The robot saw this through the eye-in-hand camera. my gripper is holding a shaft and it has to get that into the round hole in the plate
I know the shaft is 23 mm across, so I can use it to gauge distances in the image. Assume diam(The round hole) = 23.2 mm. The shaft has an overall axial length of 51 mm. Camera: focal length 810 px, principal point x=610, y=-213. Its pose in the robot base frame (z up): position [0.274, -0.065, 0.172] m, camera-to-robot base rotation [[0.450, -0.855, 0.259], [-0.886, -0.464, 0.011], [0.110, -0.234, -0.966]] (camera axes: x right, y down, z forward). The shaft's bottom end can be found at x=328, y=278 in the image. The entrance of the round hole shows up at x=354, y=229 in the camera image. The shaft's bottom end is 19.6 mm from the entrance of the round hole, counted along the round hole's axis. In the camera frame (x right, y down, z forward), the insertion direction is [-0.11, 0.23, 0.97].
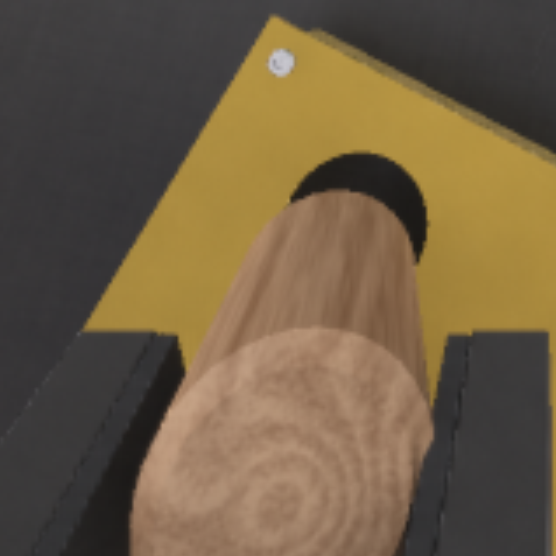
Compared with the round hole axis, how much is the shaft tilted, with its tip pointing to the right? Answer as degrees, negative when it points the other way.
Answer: -9.0

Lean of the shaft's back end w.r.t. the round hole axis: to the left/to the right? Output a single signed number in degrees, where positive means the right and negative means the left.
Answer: 9.0

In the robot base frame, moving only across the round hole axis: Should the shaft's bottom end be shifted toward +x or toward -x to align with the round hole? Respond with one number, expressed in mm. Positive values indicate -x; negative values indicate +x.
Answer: -0.6

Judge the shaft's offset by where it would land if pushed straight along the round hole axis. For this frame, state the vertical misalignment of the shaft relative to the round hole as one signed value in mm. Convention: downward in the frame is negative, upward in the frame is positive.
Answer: -0.8 mm

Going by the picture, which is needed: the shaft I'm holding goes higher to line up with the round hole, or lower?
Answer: higher

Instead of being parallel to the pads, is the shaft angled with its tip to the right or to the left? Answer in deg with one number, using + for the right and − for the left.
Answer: -15.3

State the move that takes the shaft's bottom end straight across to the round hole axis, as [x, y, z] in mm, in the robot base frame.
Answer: [0.6, 0.7, 0.0]

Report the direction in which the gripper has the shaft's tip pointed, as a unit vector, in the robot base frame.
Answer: [-0.06, 0.14, -0.99]

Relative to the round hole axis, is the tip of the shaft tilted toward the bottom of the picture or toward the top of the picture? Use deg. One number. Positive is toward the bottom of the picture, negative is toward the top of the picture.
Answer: -0.4

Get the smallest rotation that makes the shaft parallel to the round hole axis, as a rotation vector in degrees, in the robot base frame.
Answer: [-8, -4, 0]

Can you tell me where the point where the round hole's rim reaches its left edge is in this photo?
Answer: x=279, y=232

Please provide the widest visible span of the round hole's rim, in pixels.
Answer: 162

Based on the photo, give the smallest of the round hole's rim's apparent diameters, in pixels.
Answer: 143

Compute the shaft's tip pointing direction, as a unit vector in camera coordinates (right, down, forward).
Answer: [-0.26, 0.22, 0.94]

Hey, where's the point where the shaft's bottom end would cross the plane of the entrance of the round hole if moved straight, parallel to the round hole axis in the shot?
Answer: x=355, y=235
